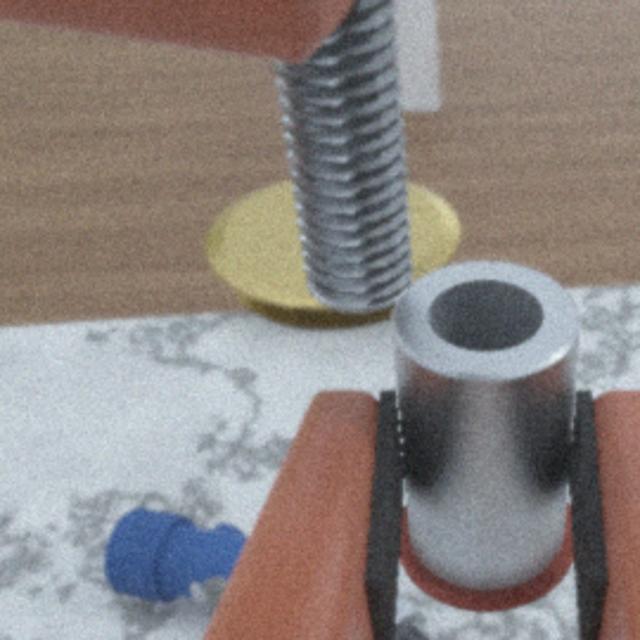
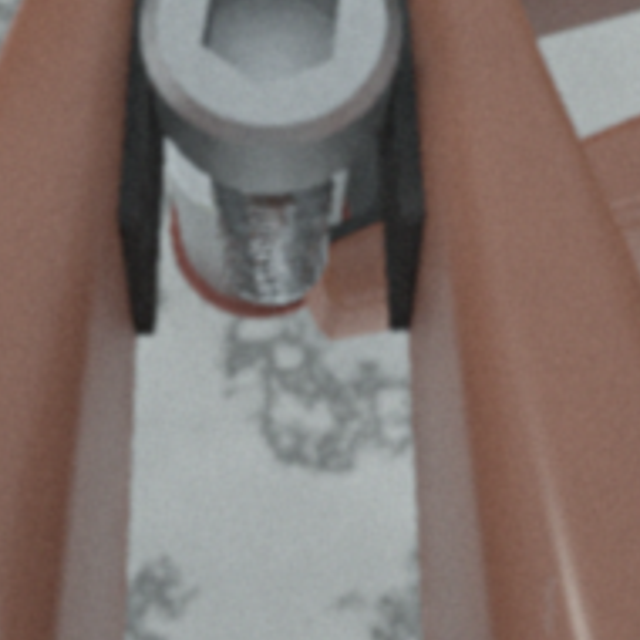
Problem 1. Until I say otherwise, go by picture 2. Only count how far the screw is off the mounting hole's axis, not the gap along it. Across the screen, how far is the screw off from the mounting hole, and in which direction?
1.2 mm to the right
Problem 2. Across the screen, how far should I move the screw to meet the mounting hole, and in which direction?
1.2 mm to the left
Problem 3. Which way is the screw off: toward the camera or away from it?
Toward the camera, 11.8 mm.
